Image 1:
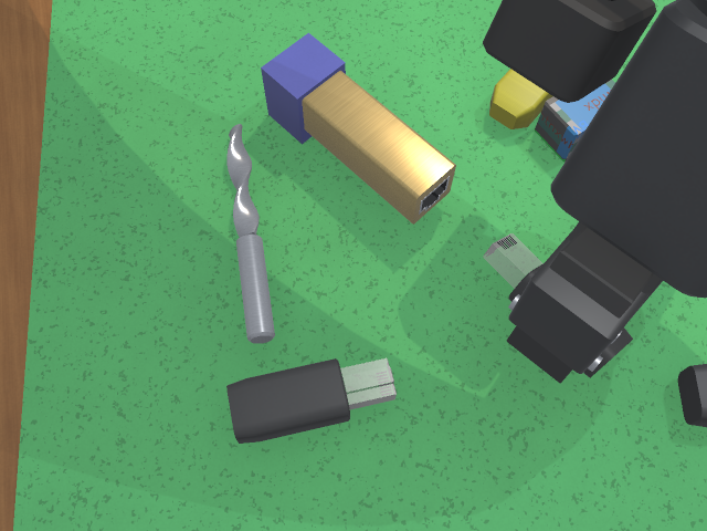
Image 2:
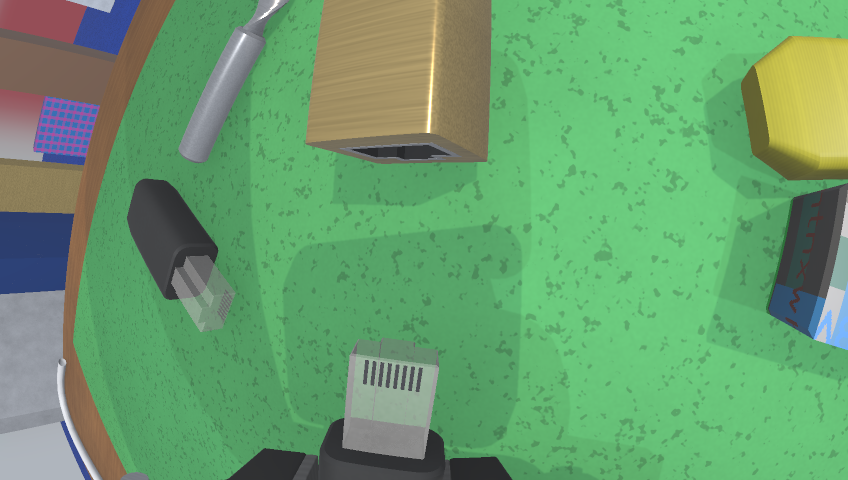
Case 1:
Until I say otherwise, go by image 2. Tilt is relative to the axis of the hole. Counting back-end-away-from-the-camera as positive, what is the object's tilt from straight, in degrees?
3 degrees

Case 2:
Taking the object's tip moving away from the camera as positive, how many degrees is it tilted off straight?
-3°

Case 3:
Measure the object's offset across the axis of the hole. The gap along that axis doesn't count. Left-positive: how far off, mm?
-1 mm

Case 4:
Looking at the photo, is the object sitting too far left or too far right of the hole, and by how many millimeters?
Too far right, 1 mm

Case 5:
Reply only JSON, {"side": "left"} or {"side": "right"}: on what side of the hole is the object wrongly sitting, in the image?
{"side": "right"}

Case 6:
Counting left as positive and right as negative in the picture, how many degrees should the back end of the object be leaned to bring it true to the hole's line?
-4°

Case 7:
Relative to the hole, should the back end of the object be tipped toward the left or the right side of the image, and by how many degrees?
Toward the right side, 4 degrees

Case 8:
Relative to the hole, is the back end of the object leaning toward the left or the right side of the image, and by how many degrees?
Toward the left side, 4 degrees
